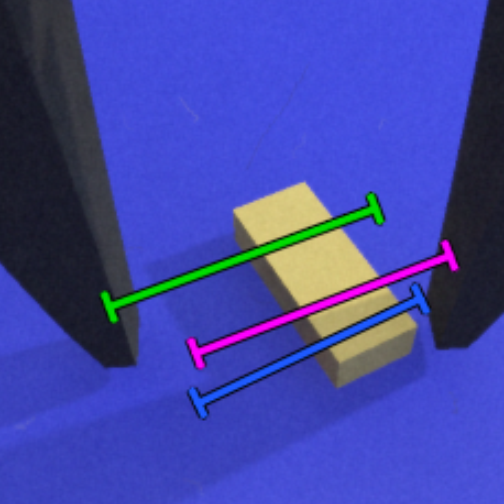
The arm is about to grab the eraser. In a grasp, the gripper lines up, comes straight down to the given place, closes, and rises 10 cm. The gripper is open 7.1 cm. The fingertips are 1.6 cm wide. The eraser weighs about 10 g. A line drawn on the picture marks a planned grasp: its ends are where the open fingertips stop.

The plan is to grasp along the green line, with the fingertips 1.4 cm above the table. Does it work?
No.
